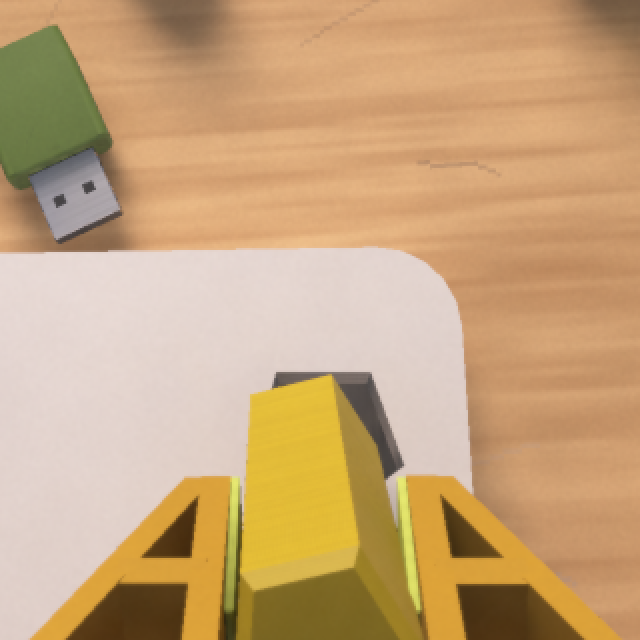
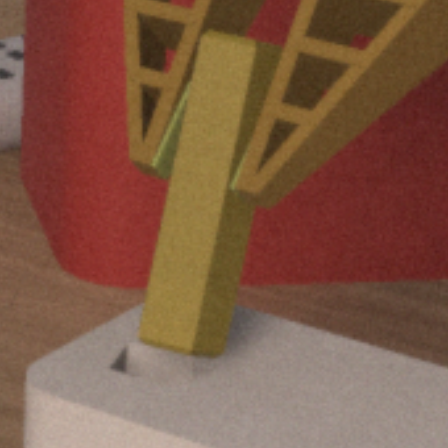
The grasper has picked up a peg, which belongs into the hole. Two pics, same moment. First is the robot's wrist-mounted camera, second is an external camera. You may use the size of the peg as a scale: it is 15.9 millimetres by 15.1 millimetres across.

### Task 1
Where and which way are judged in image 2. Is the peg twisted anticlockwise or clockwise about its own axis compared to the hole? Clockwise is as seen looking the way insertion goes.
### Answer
anticlockwise
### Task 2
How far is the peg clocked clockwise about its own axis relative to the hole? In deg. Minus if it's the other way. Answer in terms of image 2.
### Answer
-13
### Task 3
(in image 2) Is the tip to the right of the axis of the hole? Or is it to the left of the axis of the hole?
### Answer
right
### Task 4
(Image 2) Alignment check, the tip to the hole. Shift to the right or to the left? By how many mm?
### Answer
left, 2.0 mm
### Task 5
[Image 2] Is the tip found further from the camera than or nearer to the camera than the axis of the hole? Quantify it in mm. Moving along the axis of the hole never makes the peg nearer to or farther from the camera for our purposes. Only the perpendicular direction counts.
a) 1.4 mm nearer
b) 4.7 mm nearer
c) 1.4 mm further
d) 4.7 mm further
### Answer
a
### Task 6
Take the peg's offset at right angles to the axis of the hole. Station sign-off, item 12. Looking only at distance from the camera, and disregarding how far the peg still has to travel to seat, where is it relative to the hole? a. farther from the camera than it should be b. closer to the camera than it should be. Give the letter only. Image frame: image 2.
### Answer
b
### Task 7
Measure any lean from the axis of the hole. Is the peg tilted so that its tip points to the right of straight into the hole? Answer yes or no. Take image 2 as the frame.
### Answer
no
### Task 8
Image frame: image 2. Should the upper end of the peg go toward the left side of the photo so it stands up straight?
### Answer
Yes
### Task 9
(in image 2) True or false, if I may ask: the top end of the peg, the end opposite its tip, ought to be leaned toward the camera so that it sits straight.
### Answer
True
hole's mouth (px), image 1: (325, 439)
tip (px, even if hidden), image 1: (305, 437)
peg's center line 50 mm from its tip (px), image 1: (319, 624)
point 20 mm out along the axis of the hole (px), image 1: (326, 428)
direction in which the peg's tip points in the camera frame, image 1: [0.05, -0.01, 1.00]
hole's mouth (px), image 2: (163, 362)
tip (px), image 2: (175, 349)
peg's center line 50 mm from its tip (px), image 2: (236, 61)
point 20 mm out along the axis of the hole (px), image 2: (167, 253)
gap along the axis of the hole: 3.2 mm
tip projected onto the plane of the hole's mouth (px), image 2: (174, 366)
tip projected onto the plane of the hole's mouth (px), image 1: (305, 438)
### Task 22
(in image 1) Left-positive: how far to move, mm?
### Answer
-2.4 mm
